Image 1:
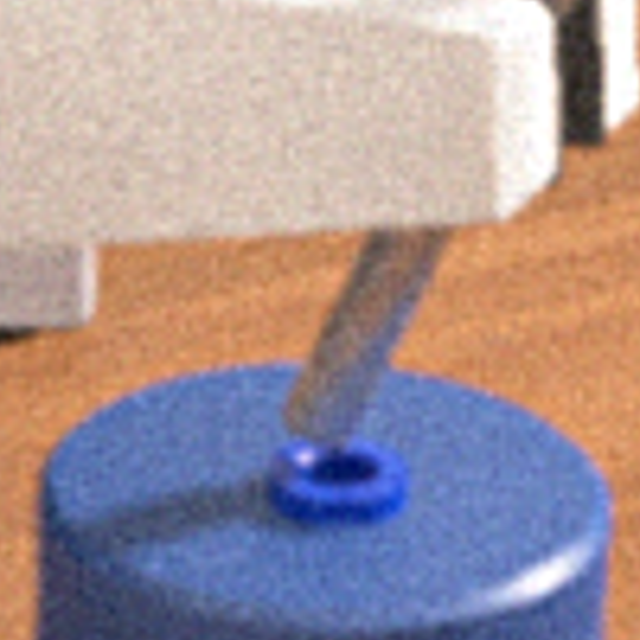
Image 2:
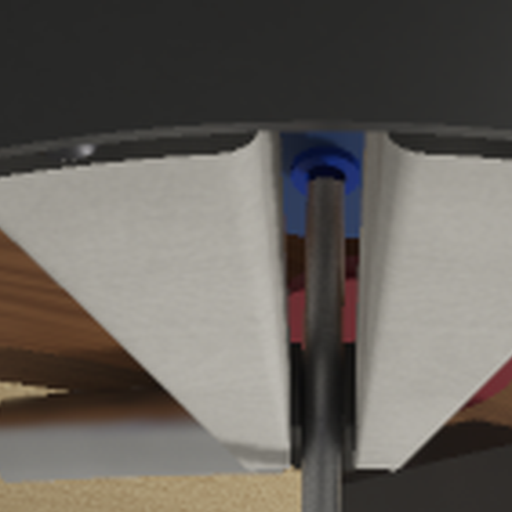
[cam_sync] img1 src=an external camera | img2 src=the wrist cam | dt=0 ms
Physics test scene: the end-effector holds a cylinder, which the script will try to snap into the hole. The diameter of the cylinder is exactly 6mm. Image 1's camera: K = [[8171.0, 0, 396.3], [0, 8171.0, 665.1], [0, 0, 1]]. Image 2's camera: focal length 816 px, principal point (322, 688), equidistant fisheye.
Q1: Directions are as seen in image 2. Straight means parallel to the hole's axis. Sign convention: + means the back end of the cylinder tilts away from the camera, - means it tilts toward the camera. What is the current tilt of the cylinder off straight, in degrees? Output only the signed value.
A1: +22
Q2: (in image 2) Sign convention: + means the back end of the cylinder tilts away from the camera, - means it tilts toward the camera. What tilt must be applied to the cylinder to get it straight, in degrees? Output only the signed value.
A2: -22
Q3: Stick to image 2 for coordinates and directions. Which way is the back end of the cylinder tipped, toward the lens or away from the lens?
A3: Away from the lens
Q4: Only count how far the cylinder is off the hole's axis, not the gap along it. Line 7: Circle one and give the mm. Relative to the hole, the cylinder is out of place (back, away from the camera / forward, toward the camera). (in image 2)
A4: Forward, toward the camera, 2.0 mm
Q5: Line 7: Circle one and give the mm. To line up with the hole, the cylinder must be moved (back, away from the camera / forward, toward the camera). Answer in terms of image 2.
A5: Back, away from the camera, 2.0 mm
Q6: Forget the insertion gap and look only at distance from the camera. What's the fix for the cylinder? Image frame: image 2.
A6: Move it away from the camera.
